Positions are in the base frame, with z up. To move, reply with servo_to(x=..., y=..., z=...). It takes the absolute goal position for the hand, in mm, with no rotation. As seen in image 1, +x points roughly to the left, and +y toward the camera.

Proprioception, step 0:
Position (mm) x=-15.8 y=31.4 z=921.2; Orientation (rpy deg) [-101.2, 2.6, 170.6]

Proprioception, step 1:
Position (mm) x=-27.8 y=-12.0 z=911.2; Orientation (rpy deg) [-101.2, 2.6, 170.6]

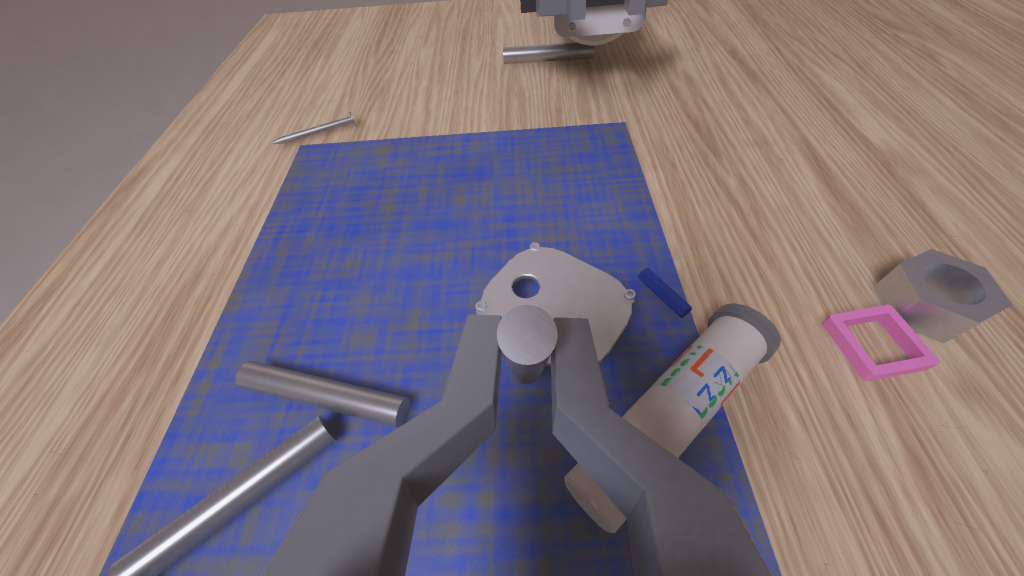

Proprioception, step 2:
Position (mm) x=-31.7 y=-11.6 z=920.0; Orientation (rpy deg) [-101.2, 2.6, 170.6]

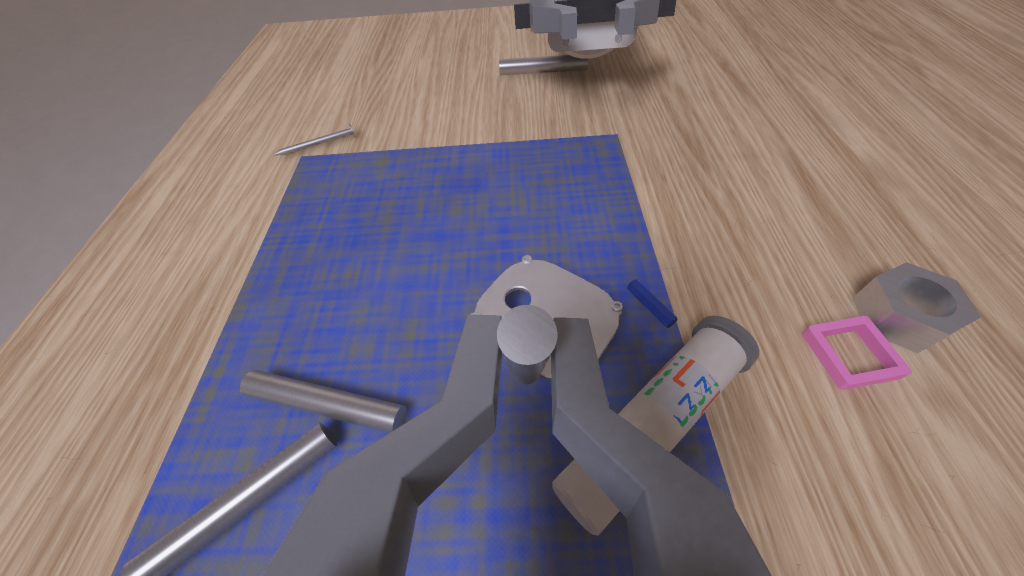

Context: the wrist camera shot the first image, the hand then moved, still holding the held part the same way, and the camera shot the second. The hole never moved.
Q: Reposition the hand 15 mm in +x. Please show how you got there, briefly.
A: Now at x=-31.7 y=-11.6 z=920.0
Move by x=15.0 y=0.0 z=0.0
x: -31.7 + 15.0 = -16.7
y: -11.6 + 0.0 = -11.6
z: 920.0 + 0.0 = 920.0
Answer: servo_to(x=-16.7, y=-11.6, z=920.0)

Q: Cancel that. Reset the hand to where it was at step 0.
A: servo_to(x=-15.8, y=31.4, z=921.2)
